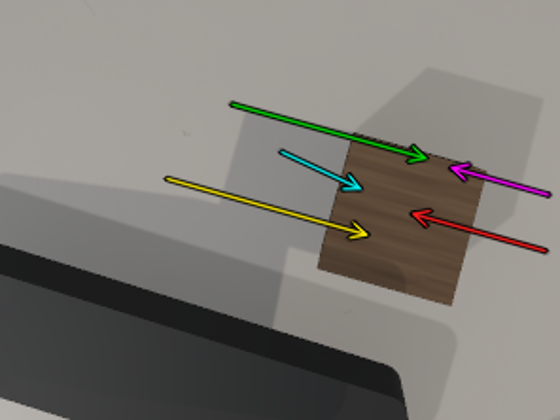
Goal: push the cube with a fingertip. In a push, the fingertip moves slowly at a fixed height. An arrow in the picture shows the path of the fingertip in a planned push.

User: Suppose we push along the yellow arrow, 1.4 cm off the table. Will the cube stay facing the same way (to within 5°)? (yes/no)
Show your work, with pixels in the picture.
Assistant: The push goes from (166, 178) to (366, 234).
In the picture, it goes mostly right.
The center of mass is at (397, 211).
The push's line passes below the center of mass.
Pushing right, below the center of mass, turns it counterclockwise.
Answer: no
